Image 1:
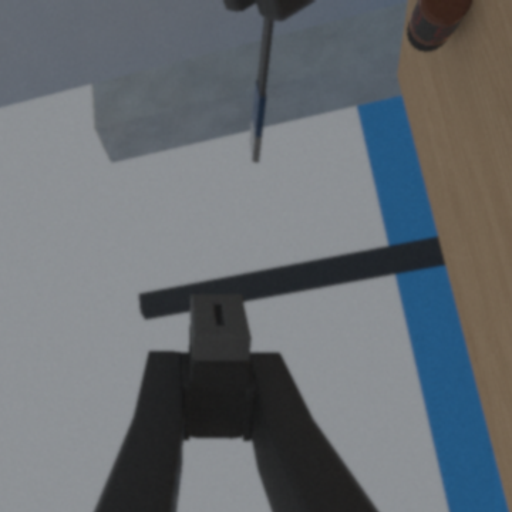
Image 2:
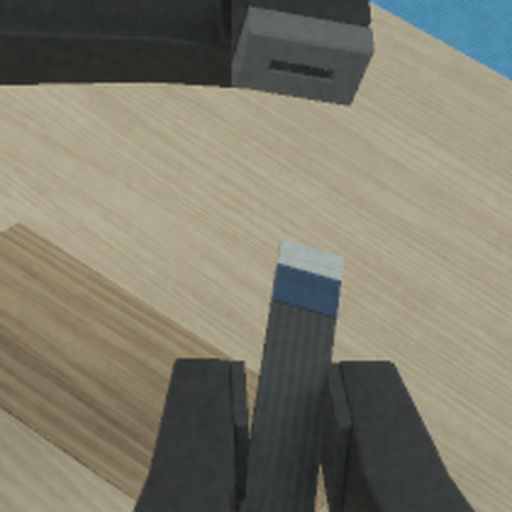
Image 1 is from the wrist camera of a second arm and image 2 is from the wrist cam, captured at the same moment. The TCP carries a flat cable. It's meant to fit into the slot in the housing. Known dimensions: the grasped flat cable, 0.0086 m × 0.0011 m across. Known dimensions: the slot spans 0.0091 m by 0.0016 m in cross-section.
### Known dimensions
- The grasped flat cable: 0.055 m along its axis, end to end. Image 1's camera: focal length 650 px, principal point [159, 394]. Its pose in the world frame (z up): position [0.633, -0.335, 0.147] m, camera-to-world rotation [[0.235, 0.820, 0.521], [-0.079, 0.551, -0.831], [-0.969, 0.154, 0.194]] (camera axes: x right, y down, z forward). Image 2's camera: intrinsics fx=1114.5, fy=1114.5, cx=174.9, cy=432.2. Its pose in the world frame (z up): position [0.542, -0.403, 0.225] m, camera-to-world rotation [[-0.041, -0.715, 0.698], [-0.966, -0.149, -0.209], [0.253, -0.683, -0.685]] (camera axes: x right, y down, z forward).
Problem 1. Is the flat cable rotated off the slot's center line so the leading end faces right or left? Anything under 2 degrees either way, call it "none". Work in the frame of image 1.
none

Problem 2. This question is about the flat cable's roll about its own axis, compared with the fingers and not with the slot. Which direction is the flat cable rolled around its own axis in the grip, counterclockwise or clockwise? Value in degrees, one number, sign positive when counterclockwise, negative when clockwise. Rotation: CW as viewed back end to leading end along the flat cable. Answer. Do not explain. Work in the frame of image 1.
-14

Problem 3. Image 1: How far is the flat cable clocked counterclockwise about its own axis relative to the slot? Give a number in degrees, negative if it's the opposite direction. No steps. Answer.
-2

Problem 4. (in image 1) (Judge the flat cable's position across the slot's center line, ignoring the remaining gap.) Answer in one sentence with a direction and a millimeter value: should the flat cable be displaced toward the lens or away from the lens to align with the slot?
It should be displaced 1.9 mm toward the lens.

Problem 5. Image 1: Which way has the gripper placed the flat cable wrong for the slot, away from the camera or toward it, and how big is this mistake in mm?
Away from the camera, 1.9 mm.

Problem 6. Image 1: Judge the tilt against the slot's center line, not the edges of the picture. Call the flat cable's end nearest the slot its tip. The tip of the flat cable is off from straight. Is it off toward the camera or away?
away

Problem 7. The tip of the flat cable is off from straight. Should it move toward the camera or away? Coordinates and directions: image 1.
toward
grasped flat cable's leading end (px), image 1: [254, 152]
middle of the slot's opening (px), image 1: [219, 313]
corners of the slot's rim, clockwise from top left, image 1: [213, 302], [222, 303], [225, 324], [216, 324]
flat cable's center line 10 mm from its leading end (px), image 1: [261, 87]
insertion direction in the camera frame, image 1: [-0.01, 0.83, 0.55]
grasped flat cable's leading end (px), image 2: [311, 251]
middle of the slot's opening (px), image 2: [301, 71]
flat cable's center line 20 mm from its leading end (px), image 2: [294, 375]
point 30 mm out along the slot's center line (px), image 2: [310, 235]
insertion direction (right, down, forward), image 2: [0.02, -0.86, 0.51]
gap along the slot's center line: 28.9 mm
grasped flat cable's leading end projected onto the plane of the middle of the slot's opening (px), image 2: [303, 94]
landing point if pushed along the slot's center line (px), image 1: [240, 310]

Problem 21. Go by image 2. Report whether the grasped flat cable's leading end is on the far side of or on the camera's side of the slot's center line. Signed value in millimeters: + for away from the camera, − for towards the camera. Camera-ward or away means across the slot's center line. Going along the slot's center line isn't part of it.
4.3

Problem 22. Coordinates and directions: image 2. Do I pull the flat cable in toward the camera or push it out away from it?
Pull it in toward the camera, 4.3 mm.
